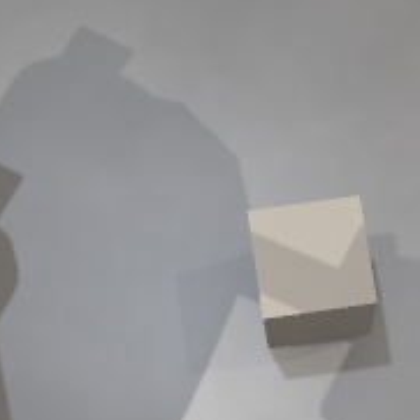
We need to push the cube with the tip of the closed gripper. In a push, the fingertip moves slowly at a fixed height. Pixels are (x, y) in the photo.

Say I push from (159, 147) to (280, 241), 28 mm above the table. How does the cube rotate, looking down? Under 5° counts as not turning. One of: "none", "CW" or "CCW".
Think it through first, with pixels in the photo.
In the photo, it goes mostly right.
The center of mass is at (311, 275). Projected to the push's height, it's at (311, 263).
The push's line passes through the center of mass.
Pushing right, through the center of mass, slides it with almost no turn.
Answer: none
